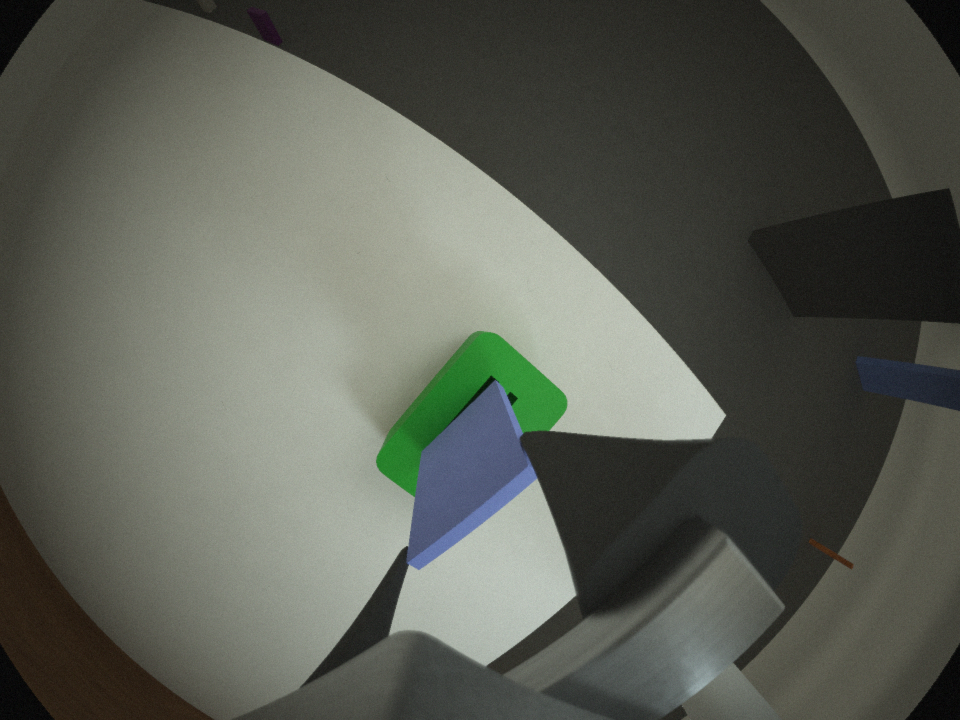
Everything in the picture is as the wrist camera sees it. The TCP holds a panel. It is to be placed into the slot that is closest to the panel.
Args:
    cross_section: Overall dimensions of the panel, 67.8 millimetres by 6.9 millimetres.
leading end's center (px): [461, 420]
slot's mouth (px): [460, 418]
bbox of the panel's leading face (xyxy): [421, 379, 503, 457]
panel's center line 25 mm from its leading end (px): [462, 439]
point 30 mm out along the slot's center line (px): [463, 432]
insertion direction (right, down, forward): [-0.11, -0.10, 0.99]
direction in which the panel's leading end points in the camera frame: [-0.08, -0.25, 0.96]
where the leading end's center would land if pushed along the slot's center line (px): [460, 418]
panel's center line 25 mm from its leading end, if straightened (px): [463, 432]
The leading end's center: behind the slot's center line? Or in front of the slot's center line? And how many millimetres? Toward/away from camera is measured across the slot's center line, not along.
0 mm
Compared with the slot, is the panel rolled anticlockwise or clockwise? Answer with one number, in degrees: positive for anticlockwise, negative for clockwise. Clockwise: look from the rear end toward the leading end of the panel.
-2.8
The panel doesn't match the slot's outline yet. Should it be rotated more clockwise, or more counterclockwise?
It should be rotated more counterclockwise.
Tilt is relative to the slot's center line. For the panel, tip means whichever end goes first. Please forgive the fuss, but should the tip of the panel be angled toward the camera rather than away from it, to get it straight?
No
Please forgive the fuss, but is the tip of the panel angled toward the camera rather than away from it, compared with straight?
Yes
